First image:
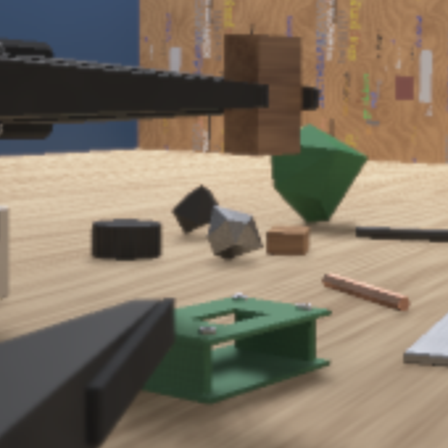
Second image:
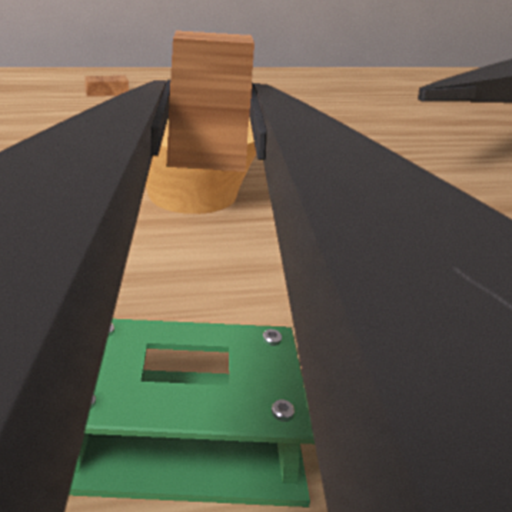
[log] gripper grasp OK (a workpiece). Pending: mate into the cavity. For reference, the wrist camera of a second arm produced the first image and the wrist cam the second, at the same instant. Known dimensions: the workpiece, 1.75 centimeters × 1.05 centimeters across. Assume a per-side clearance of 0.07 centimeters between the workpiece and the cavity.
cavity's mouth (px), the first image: (230, 316)
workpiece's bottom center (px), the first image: (262, 153)
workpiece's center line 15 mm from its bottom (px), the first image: (263, 93)
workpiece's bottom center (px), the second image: (205, 160)
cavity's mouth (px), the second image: (186, 363)
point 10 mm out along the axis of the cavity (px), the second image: (188, 322)
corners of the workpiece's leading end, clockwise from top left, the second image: (169, 150), (242, 155), (245, 172), (166, 167)
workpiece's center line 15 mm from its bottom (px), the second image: (209, 97)
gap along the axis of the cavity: 42.7 mm
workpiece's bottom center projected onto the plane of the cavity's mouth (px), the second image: (199, 330)
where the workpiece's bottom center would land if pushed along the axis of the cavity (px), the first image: (259, 323)
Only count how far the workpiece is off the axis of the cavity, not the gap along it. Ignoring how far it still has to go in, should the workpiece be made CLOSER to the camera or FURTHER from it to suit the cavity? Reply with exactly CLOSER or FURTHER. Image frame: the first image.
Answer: FURTHER
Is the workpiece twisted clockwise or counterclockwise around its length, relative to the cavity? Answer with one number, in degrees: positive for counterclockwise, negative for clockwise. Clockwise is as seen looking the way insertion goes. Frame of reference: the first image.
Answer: 0
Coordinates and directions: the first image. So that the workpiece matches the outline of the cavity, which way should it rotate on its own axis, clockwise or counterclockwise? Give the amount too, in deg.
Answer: 0°
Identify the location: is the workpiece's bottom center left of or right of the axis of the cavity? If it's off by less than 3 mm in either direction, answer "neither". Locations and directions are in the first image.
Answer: right
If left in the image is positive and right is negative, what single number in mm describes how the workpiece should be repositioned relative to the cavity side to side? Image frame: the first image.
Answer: +7.5 mm
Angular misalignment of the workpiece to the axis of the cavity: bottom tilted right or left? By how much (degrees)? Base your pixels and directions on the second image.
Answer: 1° left
